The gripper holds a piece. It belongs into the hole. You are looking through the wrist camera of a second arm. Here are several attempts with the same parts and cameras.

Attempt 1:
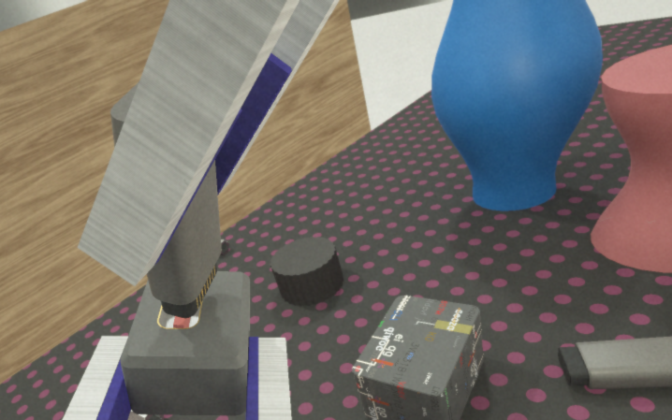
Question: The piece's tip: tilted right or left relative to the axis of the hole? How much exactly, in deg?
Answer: Right, 2 degrees

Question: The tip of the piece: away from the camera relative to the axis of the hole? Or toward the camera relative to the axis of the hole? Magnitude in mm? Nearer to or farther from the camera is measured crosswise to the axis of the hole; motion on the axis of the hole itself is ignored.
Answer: 0 mm

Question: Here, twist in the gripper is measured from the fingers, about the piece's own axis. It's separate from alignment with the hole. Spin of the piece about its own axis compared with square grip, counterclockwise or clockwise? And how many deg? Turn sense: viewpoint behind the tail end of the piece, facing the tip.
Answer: 0 degrees

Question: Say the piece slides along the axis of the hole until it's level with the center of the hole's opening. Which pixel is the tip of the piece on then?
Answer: (191, 301)

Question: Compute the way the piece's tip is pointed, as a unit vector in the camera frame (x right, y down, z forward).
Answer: [0.00, 0.67, 0.75]

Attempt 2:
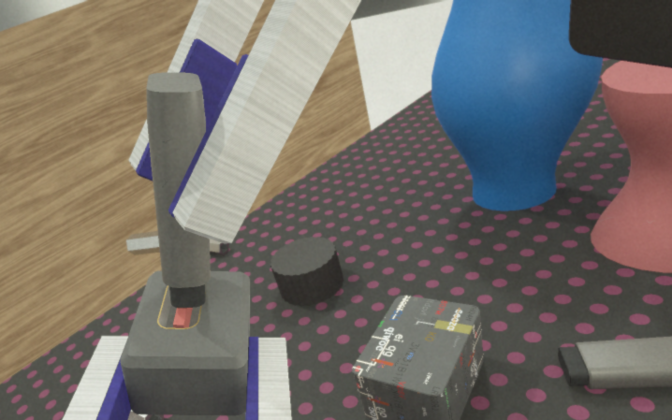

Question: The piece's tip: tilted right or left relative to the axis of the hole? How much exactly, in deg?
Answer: Left, 2 degrees

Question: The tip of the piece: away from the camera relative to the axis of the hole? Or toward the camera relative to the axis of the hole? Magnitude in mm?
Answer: Away, 5 mm

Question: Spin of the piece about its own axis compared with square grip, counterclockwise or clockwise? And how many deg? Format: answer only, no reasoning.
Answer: Clockwise, 18 degrees

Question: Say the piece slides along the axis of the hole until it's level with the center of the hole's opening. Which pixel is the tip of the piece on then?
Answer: (187, 288)

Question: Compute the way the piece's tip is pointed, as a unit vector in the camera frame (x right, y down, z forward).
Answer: [-0.03, 0.84, 0.55]

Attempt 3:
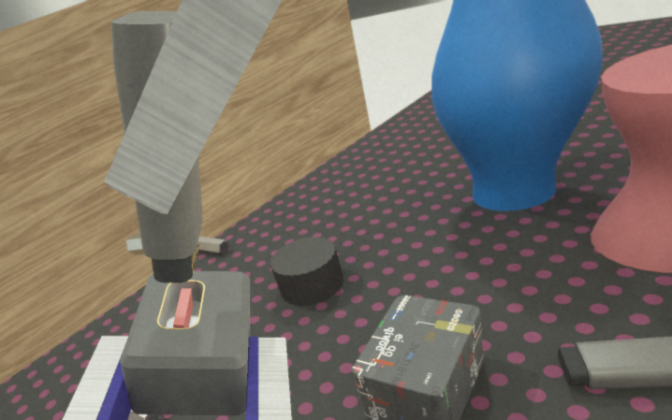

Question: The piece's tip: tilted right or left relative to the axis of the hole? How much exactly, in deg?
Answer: 0 degrees

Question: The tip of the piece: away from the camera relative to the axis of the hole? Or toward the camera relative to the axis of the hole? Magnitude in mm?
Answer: 0 mm

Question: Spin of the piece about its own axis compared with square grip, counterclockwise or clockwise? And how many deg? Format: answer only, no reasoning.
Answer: 0 degrees

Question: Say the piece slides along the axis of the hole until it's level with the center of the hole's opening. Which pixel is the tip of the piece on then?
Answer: (182, 303)

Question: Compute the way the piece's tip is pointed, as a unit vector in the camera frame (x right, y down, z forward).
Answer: [0.00, 0.82, 0.57]

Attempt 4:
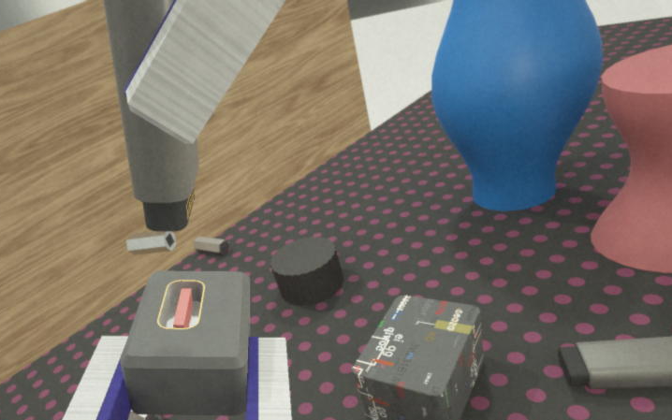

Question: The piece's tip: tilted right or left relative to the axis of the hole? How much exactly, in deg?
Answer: 0 degrees

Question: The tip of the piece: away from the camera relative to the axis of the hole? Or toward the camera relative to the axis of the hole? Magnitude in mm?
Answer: 0 mm

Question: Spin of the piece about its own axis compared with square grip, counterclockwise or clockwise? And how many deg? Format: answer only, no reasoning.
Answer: Clockwise, 16 degrees

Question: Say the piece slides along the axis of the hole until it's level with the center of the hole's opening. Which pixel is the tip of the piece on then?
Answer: (181, 303)

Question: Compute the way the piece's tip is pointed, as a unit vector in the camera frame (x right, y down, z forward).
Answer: [0.00, 0.82, 0.57]

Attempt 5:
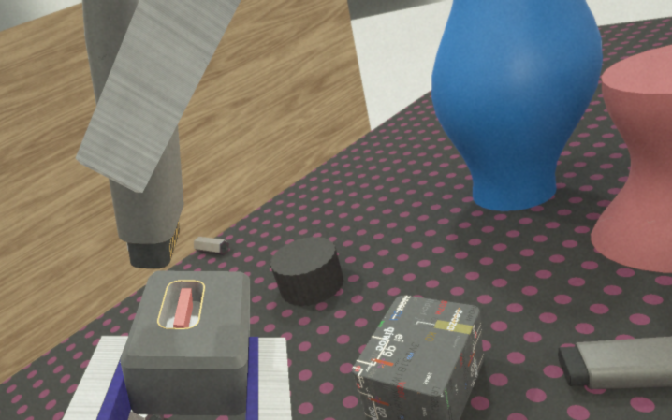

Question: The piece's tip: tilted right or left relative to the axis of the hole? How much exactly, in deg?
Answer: Left, 1 degree

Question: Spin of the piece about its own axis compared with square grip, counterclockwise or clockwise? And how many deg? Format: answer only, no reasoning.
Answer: Clockwise, 2 degrees

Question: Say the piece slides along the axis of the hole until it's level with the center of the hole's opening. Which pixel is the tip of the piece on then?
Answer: (164, 305)

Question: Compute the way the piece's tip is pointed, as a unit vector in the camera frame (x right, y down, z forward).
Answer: [-0.02, 0.82, 0.57]

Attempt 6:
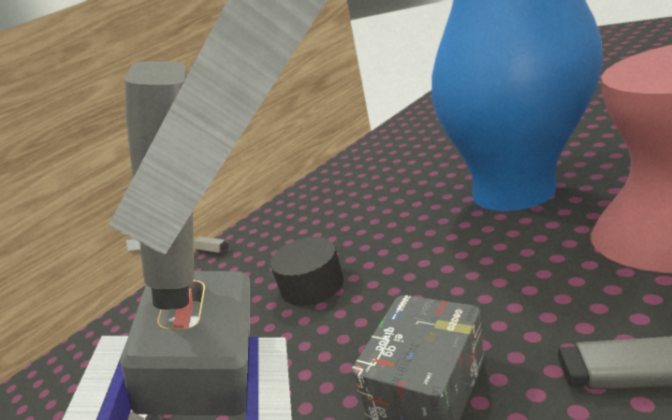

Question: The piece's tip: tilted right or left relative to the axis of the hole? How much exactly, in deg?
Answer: Left, 2 degrees

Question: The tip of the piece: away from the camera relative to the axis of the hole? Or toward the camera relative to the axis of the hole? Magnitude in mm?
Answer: Away, 3 mm

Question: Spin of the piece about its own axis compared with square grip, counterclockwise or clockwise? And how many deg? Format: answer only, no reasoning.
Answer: Counterclockwise, 7 degrees

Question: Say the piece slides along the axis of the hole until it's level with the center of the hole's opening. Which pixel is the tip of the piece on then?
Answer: (173, 297)

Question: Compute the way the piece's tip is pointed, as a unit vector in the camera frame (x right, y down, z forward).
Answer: [-0.05, 0.82, 0.57]

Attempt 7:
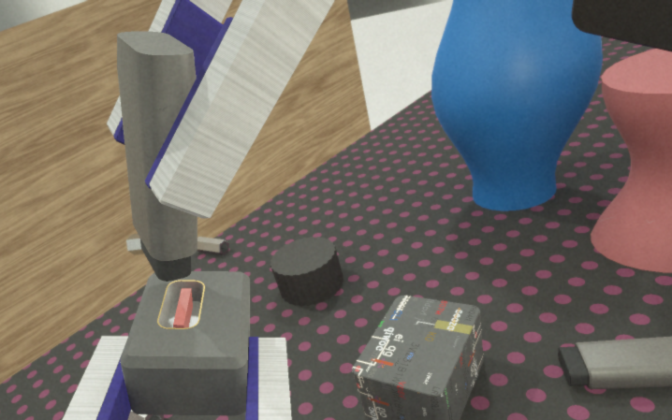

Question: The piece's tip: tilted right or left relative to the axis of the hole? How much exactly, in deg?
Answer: Left, 3 degrees

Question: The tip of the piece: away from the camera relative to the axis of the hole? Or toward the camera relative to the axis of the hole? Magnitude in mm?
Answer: Away, 8 mm

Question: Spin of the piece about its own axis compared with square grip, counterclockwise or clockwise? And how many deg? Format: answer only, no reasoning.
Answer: 0 degrees

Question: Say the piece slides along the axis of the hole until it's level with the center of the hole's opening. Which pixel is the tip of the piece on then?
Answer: (168, 285)

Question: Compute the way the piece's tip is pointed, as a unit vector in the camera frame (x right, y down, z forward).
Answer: [-0.07, 0.79, 0.61]
